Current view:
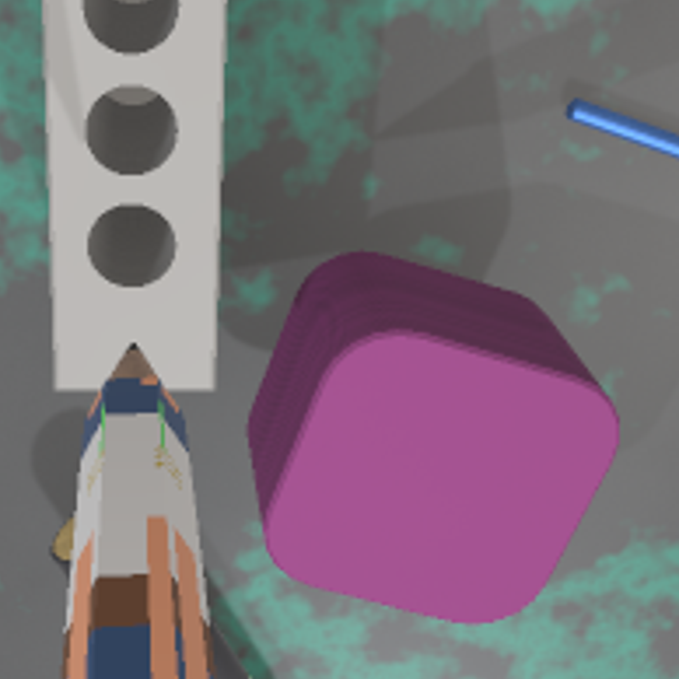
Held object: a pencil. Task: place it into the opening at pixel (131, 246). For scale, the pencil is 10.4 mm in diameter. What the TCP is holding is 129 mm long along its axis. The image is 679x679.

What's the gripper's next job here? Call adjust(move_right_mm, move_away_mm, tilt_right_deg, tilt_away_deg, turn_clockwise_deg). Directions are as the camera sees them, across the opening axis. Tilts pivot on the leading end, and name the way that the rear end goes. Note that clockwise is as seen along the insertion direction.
adjust(-0.4, -6.4, 0, 7, 0)
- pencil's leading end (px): (133,347)
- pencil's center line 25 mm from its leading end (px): (134,422)
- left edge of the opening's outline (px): (87,245)
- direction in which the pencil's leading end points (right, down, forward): [0.00, -0.30, 0.95]
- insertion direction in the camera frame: [0.01, -0.42, 0.91]
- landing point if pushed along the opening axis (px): (133,290)
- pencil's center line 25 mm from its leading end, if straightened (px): (132,449)
